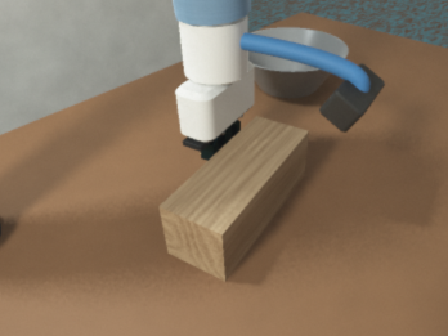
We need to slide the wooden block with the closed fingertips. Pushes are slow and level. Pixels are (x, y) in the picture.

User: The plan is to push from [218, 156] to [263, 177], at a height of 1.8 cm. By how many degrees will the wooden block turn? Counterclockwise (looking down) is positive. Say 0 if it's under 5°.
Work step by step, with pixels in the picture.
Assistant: In the picture, it goes mostly right.
The center of mass is at [242, 188]. Projected to the push's height, it's at [243, 195].
The push's line passes above the center of mass.
Pushing right, above the center of mass, turns it clockwise.
Answer: -22
